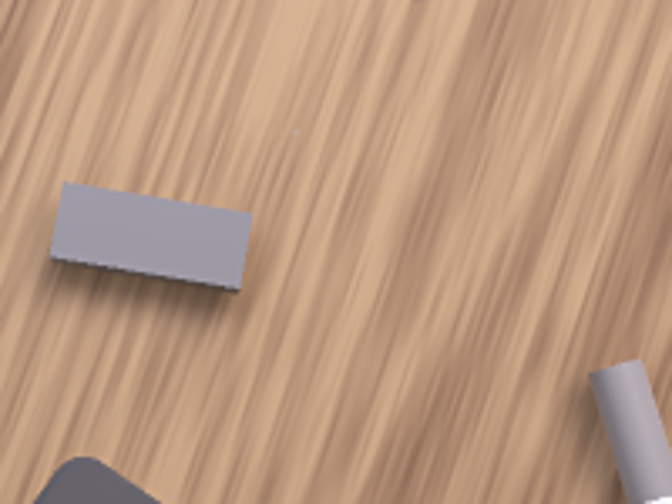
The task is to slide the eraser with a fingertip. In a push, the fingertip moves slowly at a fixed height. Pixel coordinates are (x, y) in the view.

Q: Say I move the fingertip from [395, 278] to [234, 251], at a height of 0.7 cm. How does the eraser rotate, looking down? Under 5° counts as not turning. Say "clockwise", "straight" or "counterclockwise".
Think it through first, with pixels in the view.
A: In the view, it goes mostly left.
The center of mass is at [151, 238].
The push's line passes through the center of mass.
Pushing left, through the center of mass, slides it with almost no turn.
Answer: straight
